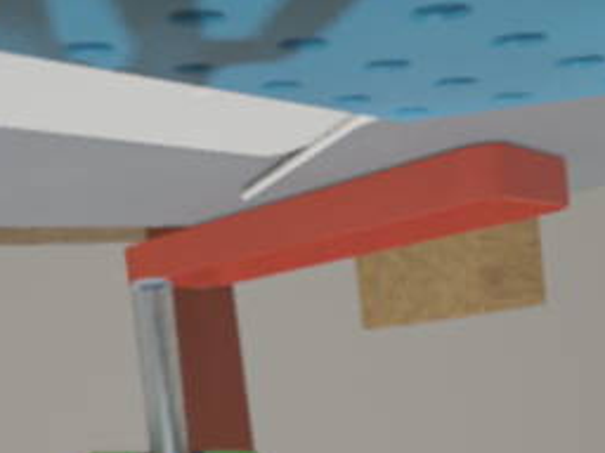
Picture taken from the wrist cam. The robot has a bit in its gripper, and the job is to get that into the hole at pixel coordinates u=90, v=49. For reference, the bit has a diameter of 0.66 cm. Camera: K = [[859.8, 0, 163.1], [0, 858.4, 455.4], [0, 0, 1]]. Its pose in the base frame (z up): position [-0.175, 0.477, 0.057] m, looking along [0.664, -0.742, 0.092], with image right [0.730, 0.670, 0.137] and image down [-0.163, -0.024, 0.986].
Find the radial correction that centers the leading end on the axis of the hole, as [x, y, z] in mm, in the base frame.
[-4.4, -7.7, -1.4]
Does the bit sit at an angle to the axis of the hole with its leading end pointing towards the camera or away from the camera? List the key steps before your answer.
If it were straight, the bit would be seen about 92° from end-on
It's seen about 100° from end-on
Its tail end leans 100 - 92 = 8° away from the camera, so its leading end points towards the camera
Final answer: towards
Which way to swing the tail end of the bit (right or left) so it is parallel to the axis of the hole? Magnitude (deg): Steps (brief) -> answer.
Leading end at [149, 281]
20 mm back along its center line: [163, 400]
If it were straight, that would be at [151, 405]
The difference has a component of 12.2 px right
At about 6.02 px/mm, that's 12.2 / 6.02 = 2.0 mm
Its tail end leans asin(2.0 / 20) = 6° that way, so its leading end points left
Final answer: left, 6°
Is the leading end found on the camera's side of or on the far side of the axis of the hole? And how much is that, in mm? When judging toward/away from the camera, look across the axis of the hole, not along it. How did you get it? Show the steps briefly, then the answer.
Leading end at [149, 281], hole at [90, 49]
Gap along the axis ≈ 34.9 mm
Pushed straight in, it lands at [146, 44]
Its miss has a component of 4.9 px towards the camera
Scale that way ≈ 1.58 px/mm
Offset = 4.9 / 1.58 = 3.1 mm
Final answer: camera's side, 3.1 mm
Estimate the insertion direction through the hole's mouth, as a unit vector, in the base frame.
[0.00, 0.18, -0.98]
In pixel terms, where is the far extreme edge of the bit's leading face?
[149, 278]
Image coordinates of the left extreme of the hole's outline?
[66, 49]
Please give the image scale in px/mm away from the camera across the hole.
1.6
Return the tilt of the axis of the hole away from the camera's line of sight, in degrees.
78°
